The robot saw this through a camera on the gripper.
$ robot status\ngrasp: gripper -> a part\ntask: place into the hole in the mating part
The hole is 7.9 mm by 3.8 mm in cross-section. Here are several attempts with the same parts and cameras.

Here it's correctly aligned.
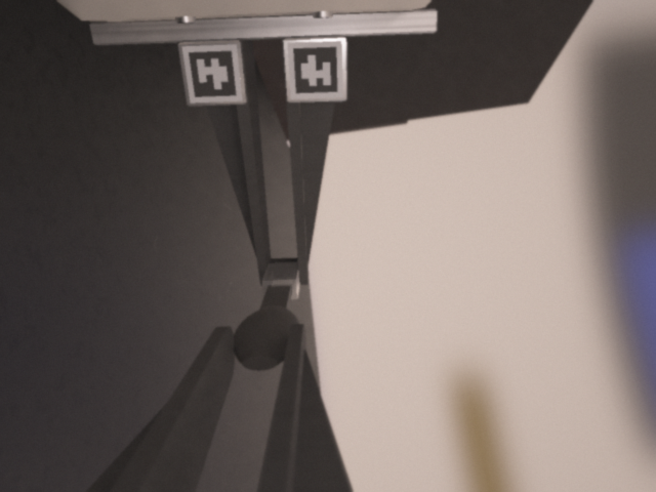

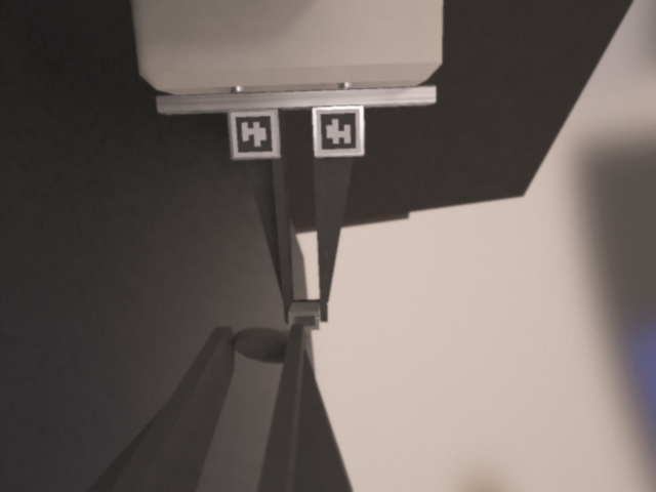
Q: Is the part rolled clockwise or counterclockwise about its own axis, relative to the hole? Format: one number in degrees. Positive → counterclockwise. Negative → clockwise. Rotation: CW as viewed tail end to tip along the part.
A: -16.9
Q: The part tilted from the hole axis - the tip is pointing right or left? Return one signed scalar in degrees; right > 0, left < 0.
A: 9.4
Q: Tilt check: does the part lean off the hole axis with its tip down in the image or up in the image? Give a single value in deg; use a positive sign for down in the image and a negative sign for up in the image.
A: 11.6
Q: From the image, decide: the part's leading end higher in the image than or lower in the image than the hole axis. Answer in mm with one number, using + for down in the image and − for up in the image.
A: 1.5
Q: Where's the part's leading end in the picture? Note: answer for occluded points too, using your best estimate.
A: (298, 338)
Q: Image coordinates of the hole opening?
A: (304, 321)

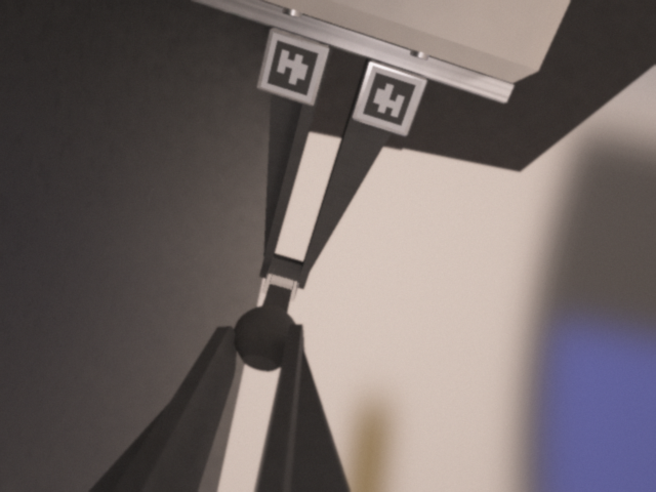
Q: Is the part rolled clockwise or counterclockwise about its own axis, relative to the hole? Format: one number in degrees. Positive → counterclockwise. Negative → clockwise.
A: 0.0
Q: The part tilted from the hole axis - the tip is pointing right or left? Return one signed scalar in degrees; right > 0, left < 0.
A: 0.0
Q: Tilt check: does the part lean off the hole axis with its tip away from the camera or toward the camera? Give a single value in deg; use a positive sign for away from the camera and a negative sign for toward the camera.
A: 0.1
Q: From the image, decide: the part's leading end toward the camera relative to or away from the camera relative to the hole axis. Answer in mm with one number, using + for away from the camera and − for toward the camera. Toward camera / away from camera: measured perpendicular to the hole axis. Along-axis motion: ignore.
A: -0.1
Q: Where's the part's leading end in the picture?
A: (279, 290)
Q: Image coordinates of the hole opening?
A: (280, 288)

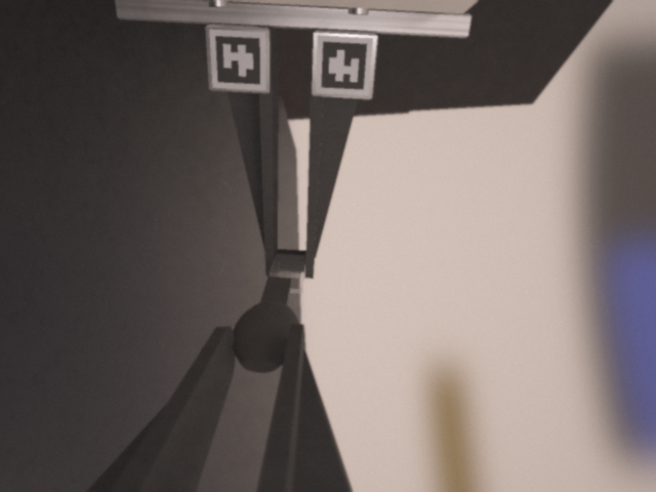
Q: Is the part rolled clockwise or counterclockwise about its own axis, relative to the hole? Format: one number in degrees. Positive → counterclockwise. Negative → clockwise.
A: -2.6
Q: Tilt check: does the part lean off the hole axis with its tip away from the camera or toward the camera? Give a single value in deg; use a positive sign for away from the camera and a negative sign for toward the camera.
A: -2.6
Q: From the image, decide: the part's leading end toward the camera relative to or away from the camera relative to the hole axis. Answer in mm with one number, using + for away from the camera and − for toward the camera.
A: -0.2
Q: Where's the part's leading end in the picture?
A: (279, 281)
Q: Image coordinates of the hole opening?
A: (286, 283)
